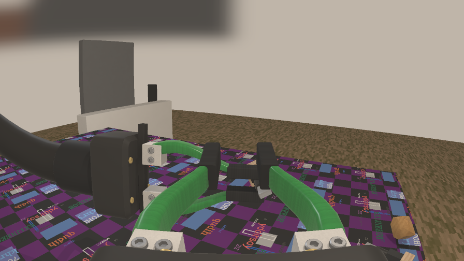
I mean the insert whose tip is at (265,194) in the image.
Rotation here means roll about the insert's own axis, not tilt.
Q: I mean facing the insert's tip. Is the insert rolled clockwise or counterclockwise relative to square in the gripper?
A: Counterclockwise
